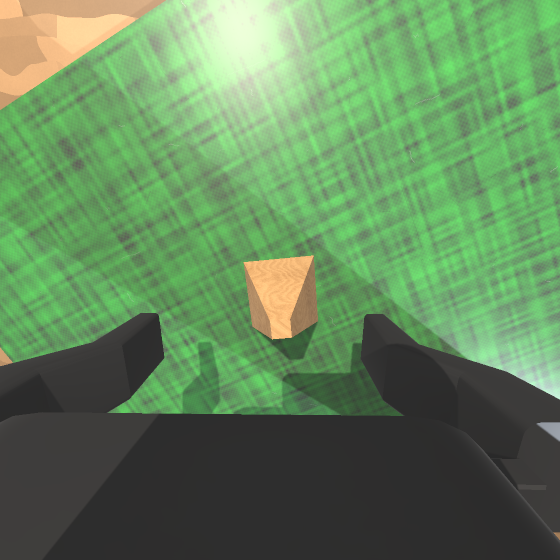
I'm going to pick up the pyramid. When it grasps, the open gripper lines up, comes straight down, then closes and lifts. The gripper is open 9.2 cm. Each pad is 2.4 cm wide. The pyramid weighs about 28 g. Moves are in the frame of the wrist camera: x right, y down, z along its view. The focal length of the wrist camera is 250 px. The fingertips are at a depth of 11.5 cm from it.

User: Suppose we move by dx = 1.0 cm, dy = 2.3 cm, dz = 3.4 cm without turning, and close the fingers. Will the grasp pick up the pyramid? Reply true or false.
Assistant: false

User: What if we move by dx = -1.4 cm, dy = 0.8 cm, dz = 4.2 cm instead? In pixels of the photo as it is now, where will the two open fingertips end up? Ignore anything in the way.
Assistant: (171, 334) and (318, 335)

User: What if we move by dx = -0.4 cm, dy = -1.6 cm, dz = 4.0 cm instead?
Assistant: (185, 297) and (334, 297)
